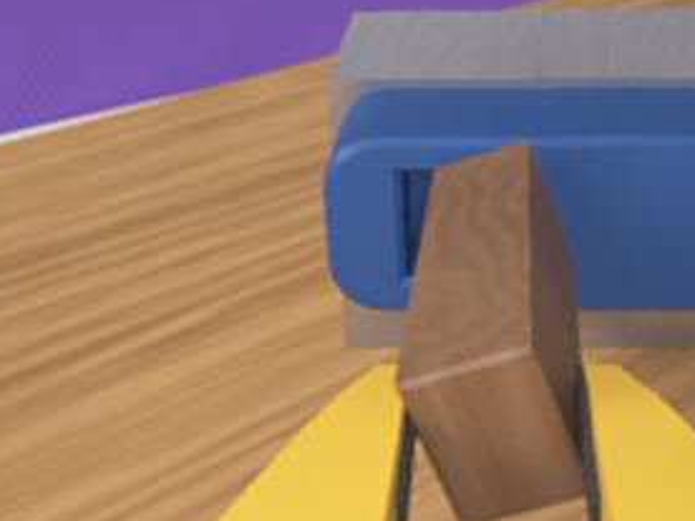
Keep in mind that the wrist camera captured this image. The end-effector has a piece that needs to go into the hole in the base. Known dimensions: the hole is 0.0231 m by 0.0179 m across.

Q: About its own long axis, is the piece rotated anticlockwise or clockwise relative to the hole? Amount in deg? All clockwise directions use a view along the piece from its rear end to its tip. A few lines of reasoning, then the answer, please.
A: Across its tip, its midline runs from [461, 222] to [546, 195]
Matched to the hole, that would run from [458, 208] to [548, 209]
So it's rolled about 20° anticlockwise
=> anticlockwise, 20°

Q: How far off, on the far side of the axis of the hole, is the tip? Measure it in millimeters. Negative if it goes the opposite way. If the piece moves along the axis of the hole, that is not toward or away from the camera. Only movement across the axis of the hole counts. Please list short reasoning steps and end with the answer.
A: Tip at [503, 208], hole at [449, 229]
Gap along the axis ≈ 15.5 mm
Pushed straight in, it lands at [502, 168]
Its miss has a component of 62.4 px nearer to the camera
Scale that way ≈ 4.65 px/mm
Offset = 62.4 / 4.65 = 13.4 mm
=> -13.4

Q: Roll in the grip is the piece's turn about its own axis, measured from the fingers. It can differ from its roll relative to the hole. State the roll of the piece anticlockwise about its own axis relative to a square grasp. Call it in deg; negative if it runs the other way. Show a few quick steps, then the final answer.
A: Across its tip, its midline runs from [461, 222] to [546, 195]
Square in the fingers, that would run from [458, 208] to [548, 209]
So it's rolled about 20° anticlockwise
=> 20

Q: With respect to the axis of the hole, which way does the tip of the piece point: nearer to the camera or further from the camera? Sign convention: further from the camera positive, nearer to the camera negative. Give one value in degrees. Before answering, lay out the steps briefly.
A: If it were straight, the piece would be seen about 29° from end-on
It's seen about 27° from end-on
Its rear end leans 29 - 27 = 2° nearer to the camera, so its tip points further from the camera
=> 2

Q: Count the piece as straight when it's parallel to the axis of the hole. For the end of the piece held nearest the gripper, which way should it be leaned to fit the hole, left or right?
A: right
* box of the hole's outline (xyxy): [400, 175, 495, 280]
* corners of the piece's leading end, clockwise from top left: [440, 170], [525, 142], [566, 246], [482, 271]
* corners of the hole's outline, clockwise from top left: [400, 175], [495, 175], [495, 280], [405, 280]
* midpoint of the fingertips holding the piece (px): [497, 380]
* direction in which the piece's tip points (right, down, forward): [0.06, -0.32, 0.95]
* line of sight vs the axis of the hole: 30°
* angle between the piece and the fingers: 3°
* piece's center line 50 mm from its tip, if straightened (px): [508, 400]
